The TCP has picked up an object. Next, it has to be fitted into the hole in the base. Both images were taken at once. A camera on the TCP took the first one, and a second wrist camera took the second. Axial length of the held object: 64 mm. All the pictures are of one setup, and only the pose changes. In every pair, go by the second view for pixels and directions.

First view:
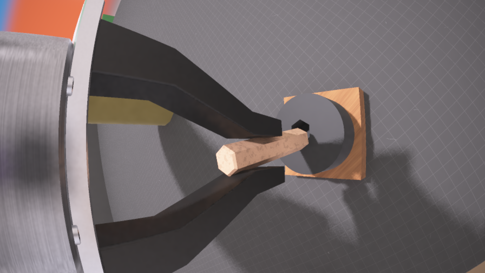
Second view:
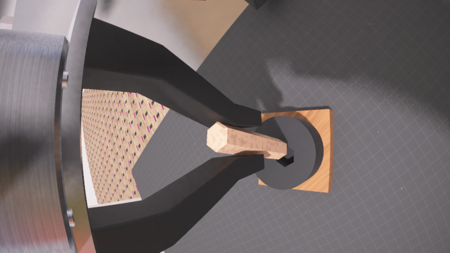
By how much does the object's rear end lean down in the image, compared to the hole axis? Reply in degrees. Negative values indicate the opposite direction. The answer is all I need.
-9
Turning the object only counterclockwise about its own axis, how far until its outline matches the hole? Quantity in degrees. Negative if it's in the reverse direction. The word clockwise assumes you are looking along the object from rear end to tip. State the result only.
-4
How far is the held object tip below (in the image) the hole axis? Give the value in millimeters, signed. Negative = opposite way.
-5
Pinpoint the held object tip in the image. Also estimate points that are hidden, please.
(279, 149)
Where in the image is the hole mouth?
(284, 156)

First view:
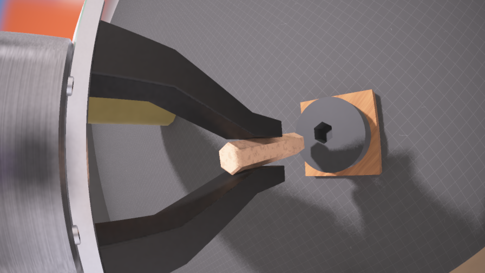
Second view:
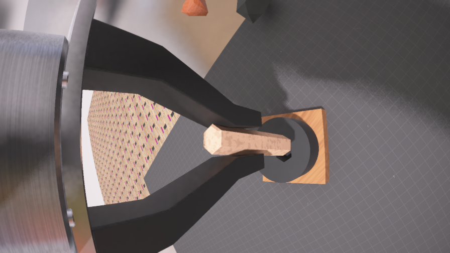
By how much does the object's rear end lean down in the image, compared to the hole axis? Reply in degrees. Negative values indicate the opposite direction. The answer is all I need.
-6
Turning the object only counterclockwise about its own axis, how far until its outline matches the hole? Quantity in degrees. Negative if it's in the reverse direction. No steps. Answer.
0
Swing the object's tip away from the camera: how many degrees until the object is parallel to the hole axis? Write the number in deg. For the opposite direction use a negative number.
+2
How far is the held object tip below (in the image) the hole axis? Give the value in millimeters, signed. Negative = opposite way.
-5
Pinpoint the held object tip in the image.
(283, 145)
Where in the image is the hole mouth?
(283, 152)

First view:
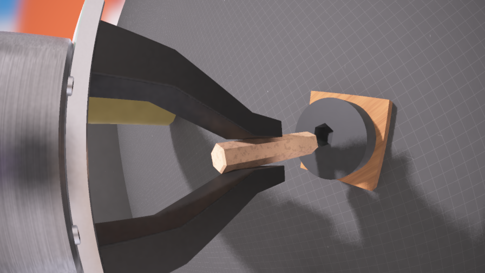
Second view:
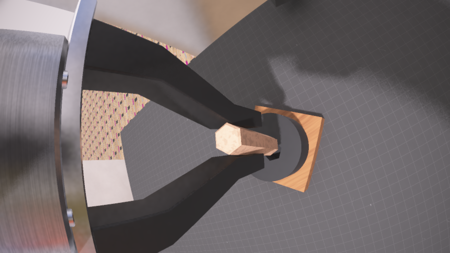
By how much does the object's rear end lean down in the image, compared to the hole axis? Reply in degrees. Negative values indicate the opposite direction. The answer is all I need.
-3
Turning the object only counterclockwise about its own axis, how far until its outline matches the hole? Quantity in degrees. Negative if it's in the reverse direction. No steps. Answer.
-21
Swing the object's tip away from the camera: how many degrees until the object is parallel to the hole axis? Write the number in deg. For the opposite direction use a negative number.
-8
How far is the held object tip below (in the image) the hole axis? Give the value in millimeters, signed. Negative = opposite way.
-4
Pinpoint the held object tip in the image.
(269, 145)
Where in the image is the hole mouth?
(272, 150)

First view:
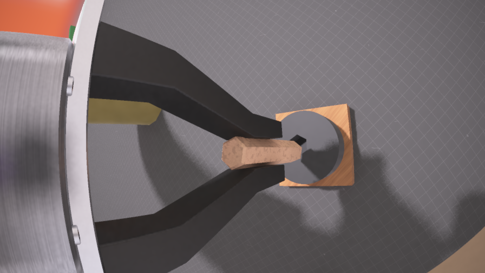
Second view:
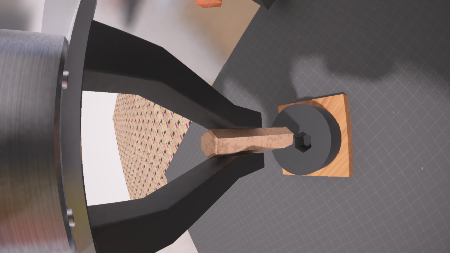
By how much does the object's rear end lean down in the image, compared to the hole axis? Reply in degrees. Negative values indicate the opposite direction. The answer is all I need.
0
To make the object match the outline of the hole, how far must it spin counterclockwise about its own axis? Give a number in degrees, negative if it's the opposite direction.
+12
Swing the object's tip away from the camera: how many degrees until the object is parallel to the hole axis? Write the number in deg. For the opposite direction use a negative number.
0
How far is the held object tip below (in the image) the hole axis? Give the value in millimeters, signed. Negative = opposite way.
-5
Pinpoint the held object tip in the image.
(286, 137)
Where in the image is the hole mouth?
(302, 141)
